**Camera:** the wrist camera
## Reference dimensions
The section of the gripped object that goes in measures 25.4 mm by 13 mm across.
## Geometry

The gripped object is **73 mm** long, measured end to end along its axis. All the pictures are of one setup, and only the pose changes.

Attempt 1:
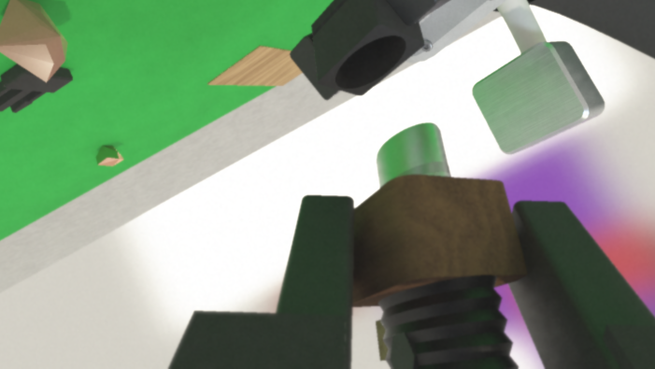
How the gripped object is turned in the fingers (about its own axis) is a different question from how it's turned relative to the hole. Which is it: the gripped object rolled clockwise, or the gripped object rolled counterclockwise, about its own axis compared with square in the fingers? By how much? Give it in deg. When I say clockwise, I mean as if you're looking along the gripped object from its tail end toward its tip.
clockwise, 24°

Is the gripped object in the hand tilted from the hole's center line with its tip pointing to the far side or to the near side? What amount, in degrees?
near side, 1°

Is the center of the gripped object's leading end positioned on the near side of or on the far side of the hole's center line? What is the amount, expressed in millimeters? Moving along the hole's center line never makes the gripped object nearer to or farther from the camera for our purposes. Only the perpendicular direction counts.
near side, 1 mm

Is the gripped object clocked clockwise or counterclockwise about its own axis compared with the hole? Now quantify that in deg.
counterclockwise, 13°
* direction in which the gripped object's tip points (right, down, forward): [-0.10, -0.87, 0.48]
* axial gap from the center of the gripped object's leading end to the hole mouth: 28 mm

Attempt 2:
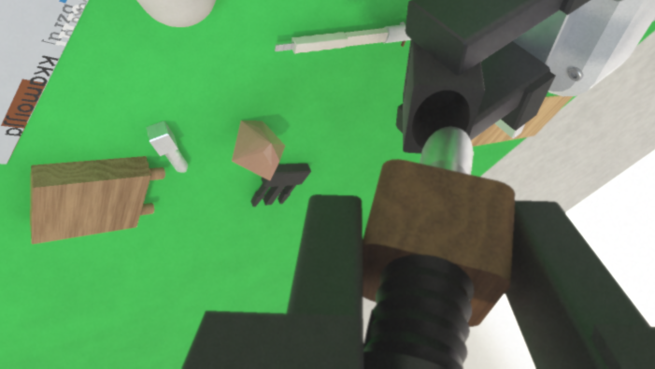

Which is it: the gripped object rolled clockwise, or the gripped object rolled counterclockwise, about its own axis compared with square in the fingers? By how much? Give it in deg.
0°

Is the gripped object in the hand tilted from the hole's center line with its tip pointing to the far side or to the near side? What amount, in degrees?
far side, 2°

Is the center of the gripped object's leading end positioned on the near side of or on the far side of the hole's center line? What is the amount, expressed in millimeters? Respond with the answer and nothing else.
far side, 3 mm

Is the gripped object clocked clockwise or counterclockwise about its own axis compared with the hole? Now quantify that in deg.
0°
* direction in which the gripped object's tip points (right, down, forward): [0.26, -0.76, 0.60]
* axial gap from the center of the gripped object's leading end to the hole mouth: 9 mm

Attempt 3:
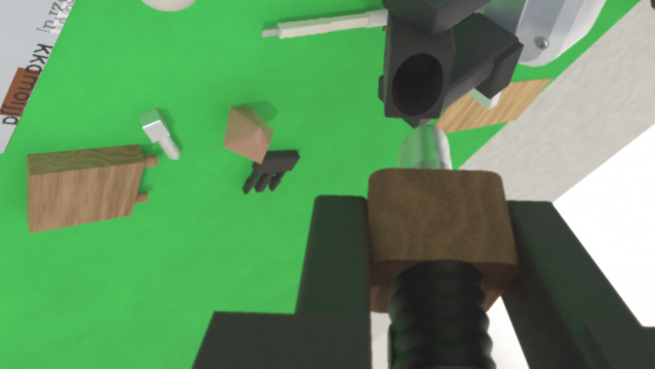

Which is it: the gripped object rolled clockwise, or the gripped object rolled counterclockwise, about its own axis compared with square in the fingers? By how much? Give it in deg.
0°

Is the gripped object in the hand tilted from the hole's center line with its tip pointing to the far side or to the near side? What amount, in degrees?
0°

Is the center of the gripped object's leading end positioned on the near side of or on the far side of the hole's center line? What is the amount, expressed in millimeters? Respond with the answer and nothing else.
0 mm

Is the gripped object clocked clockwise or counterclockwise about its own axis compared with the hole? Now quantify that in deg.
0°
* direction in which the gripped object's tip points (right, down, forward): [0.03, -0.78, 0.62]
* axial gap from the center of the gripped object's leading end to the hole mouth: 23 mm

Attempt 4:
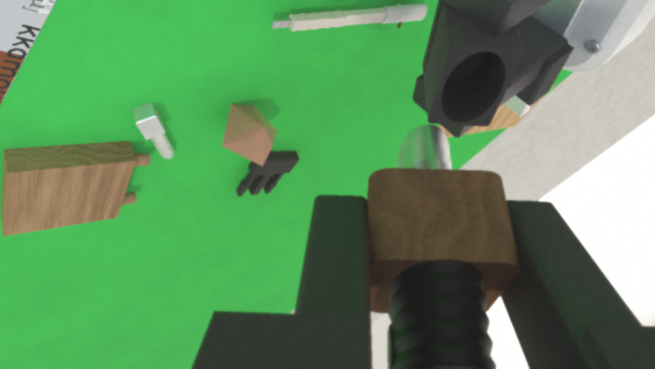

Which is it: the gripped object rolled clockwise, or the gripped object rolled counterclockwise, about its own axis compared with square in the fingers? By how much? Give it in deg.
0°

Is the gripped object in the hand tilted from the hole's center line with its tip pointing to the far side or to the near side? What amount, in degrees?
0°

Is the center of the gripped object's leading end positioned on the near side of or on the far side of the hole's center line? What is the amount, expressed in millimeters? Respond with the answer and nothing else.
far side, 9 mm

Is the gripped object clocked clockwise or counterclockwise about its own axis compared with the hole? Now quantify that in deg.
counterclockwise, 3°
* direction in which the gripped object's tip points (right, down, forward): [0.03, -0.78, 0.62]
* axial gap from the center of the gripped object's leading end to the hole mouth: 11 mm
